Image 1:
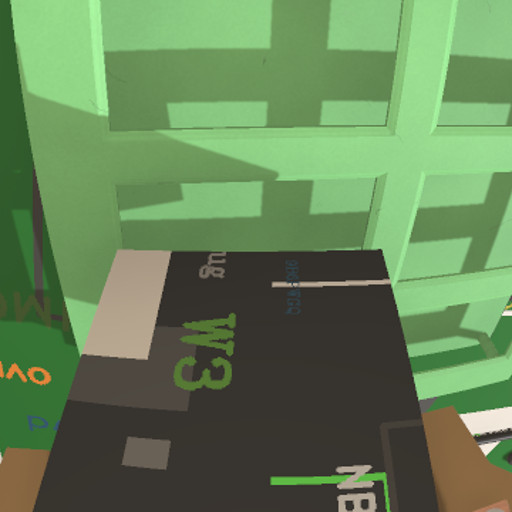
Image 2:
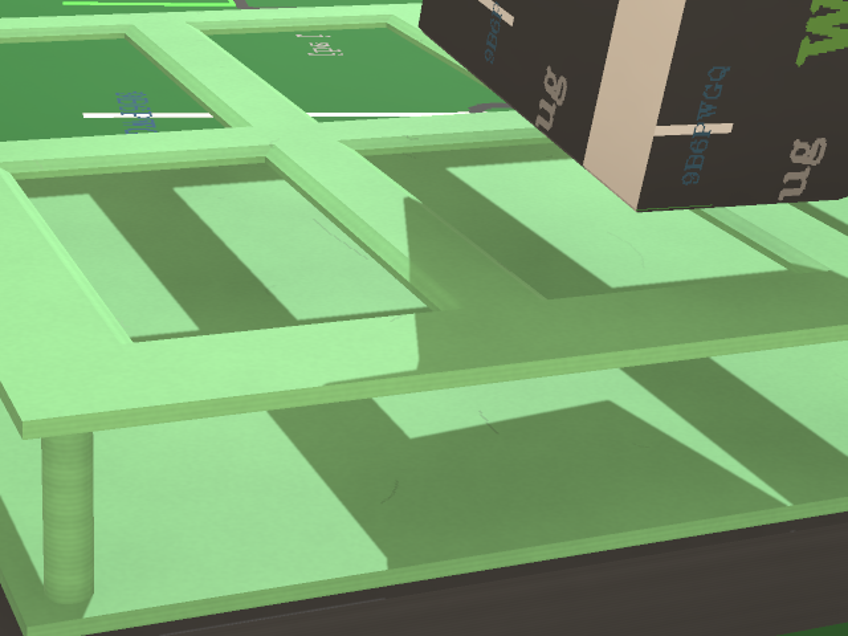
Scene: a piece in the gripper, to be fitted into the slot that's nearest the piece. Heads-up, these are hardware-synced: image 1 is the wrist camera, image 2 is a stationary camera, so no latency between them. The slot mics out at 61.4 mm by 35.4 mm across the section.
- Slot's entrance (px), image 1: (248, 245)
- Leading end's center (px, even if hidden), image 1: (249, 298)
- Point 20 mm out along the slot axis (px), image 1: (259, 303)
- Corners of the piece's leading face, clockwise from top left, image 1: (122, 249), (376, 249), (359, 334), (143, 333)
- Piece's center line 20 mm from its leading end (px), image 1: (246, 368)
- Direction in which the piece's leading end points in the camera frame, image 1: [0.08, -0.52, 0.85]
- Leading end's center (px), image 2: (619, 112)
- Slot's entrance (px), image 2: (564, 200)
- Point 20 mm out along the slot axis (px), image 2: (577, 50)
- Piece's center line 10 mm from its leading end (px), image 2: (636, 40)
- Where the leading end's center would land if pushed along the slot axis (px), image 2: (611, 198)
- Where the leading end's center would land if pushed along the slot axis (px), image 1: (244, 266)
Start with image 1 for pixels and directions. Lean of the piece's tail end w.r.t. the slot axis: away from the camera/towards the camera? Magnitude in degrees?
2° away
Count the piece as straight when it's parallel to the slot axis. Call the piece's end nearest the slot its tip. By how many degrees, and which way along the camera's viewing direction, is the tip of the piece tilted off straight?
2° toward the camera
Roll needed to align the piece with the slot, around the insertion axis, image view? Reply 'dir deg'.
cw 4
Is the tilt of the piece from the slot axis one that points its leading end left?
No
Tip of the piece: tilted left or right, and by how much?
Right by 9°
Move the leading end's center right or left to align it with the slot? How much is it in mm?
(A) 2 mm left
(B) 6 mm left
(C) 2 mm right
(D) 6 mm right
C
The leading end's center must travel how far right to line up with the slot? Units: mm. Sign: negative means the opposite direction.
2
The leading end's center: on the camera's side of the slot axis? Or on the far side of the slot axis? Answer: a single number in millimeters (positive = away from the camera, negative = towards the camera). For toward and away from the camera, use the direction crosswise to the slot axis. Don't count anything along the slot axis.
6
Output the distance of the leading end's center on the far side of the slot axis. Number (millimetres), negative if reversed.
6
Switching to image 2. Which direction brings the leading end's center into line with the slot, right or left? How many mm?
6 mm left
